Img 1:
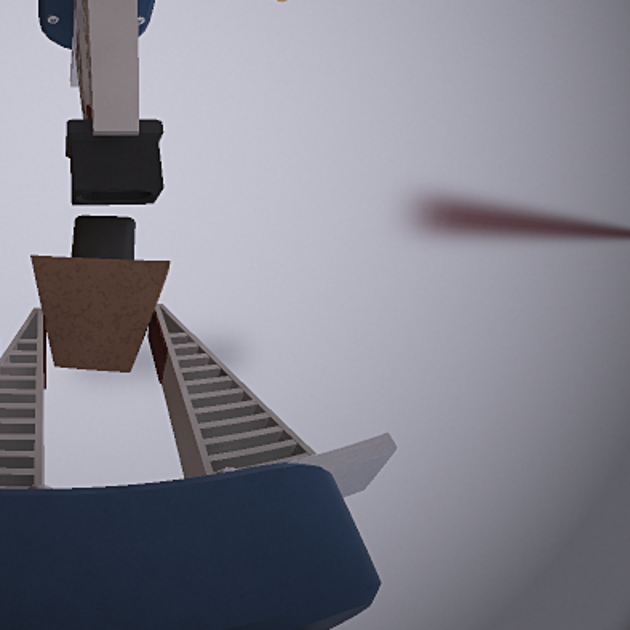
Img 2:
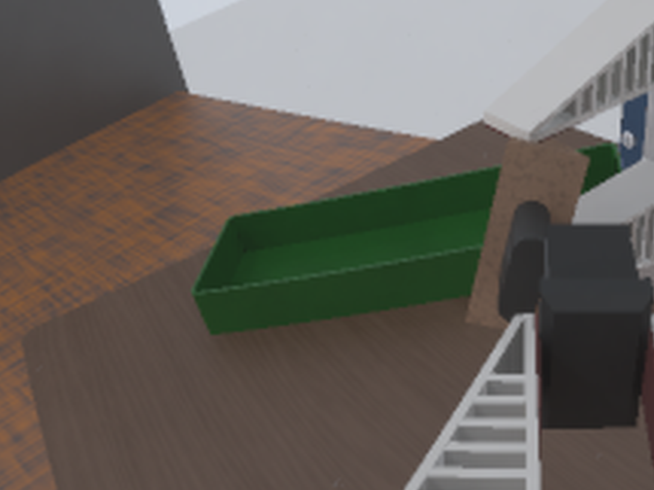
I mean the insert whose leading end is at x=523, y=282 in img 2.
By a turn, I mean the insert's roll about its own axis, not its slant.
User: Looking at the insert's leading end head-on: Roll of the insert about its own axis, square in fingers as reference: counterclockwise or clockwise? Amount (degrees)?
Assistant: 11° clockwise
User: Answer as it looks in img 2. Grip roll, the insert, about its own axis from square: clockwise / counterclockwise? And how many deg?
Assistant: 11° clockwise
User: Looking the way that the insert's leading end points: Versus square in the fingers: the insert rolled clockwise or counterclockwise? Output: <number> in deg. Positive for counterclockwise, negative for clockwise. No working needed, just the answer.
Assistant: 11
